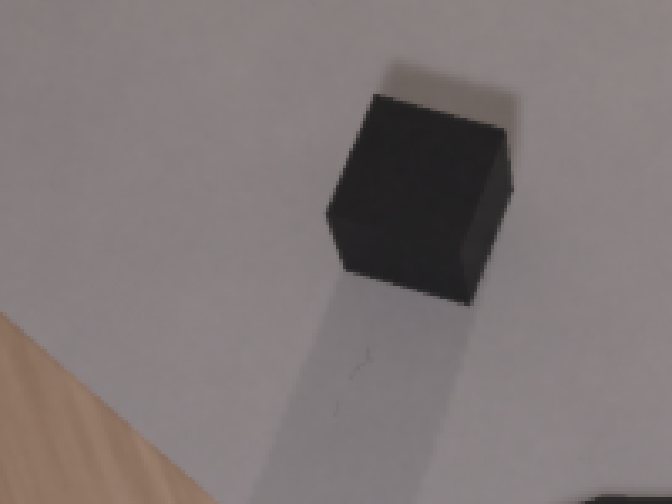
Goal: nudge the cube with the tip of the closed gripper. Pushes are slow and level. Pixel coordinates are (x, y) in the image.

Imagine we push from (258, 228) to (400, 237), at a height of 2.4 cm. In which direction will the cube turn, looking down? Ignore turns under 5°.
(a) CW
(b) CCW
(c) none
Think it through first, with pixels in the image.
In the image, it goes mostly right.
The center of mass is at (423, 201). Projected to the push's height, it's at (420, 191).
The push's line passes below the center of mass.
Pushing right, below the center of mass, turns it counterclockwise.
Answer: b
